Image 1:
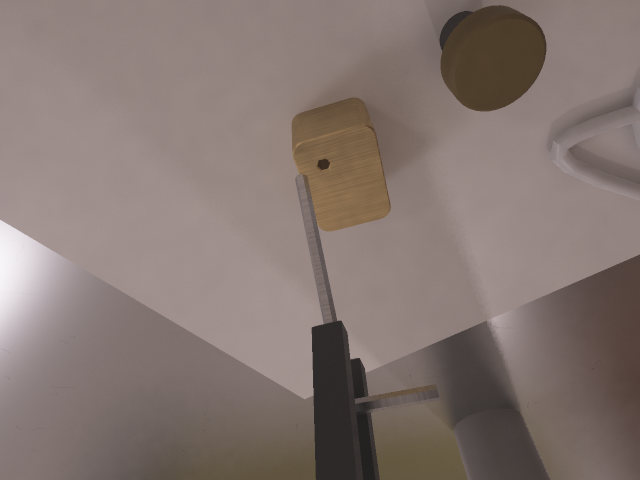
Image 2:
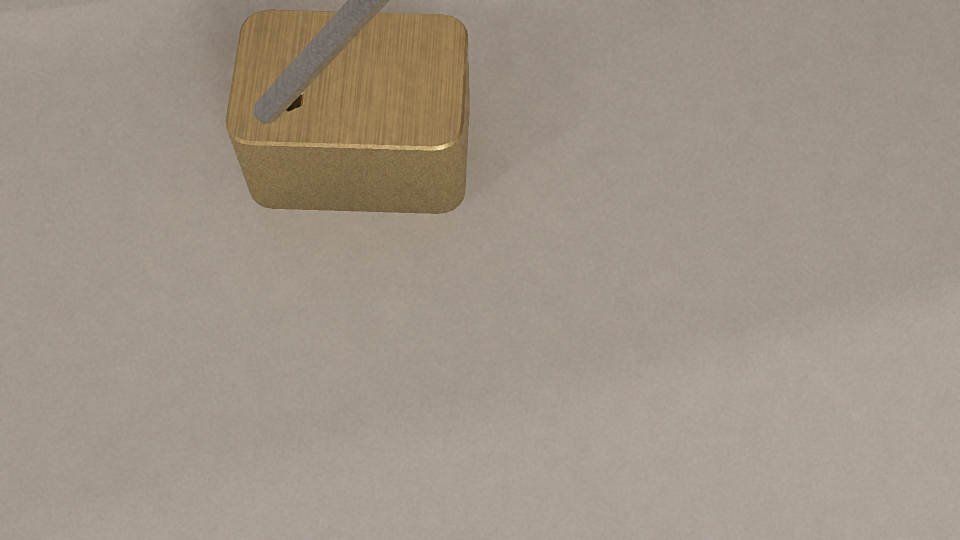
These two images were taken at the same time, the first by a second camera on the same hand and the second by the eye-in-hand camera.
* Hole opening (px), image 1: (323, 165)
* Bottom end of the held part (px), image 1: (300, 176)
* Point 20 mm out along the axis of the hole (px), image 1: (328, 198)
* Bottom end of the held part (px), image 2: (263, 113)
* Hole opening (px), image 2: (289, 98)
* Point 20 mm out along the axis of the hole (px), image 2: (270, 26)
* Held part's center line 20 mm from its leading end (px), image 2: (317, 56)
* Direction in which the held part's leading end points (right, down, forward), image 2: [-0.55, 0.34, 0.76]
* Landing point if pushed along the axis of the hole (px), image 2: (270, 136)
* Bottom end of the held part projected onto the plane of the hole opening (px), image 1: (300, 165)
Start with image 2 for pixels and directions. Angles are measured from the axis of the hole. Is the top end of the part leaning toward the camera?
Yes
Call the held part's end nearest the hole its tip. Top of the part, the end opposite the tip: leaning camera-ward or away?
Camera-ward
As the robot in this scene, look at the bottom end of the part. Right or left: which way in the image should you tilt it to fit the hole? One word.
right
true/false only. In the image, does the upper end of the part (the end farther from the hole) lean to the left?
false
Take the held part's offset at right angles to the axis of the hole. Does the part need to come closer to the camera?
No.
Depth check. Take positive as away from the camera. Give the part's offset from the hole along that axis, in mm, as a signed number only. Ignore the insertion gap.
-7
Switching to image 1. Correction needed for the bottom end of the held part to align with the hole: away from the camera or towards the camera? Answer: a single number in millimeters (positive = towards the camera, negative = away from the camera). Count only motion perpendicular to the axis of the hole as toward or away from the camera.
-1
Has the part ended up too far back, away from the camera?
No
